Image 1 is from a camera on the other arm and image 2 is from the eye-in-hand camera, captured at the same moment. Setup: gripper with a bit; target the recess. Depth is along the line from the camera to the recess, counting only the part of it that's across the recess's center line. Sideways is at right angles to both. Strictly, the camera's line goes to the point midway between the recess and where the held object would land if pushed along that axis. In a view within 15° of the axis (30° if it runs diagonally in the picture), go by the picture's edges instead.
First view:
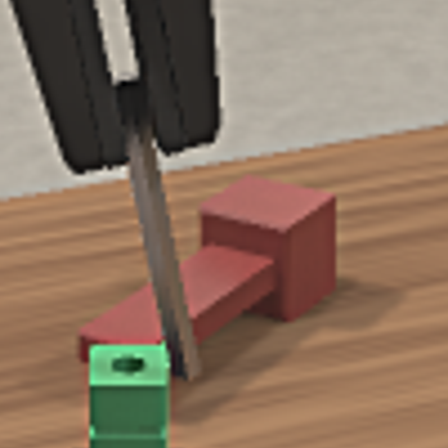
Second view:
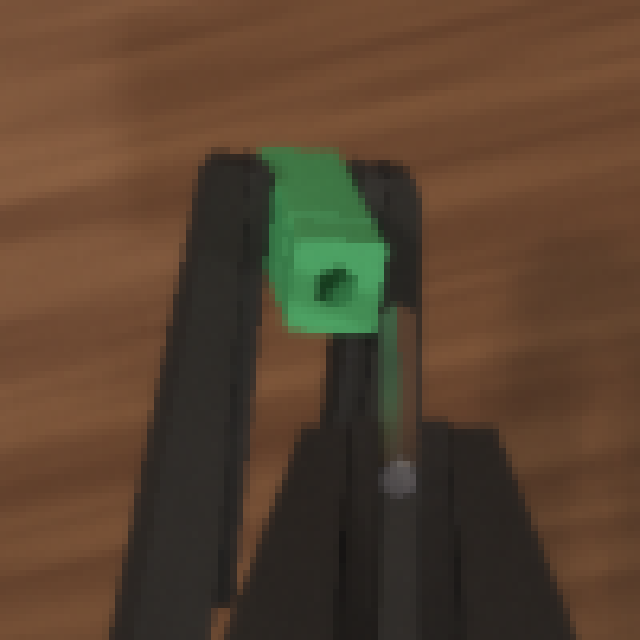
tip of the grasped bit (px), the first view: (185, 373)
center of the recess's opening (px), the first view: (128, 364)
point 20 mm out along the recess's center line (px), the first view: (127, 173)
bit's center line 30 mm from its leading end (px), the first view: (124, 79)
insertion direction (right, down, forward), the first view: [0.00, 0.89, 0.45]
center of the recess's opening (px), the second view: (336, 287)
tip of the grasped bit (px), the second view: (398, 321)
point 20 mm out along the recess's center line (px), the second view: (380, 390)
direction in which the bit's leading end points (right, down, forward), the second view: [0.00, -0.35, 0.94]
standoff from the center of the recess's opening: 0.4 mm
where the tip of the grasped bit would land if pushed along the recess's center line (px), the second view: (397, 319)
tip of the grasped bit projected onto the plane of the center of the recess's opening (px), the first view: (185, 377)
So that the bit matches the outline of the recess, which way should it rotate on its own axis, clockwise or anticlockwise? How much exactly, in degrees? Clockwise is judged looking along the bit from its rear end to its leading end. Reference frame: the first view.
Can't tell exactly from this view: somewhere between 14.0° clockwise and 28.0° anticlockwise. I'd look again from closer, or from another side.
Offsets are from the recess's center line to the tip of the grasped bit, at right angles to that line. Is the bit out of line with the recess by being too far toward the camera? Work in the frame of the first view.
Yes
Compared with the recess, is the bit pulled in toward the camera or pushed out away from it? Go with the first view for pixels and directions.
Pulled in
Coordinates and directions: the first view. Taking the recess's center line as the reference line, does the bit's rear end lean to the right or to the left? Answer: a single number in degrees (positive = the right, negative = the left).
-11.0
